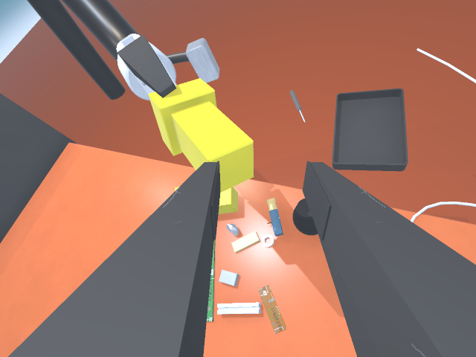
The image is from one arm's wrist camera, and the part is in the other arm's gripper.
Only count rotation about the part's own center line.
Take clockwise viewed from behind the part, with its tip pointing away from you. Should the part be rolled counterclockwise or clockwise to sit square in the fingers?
clockwise
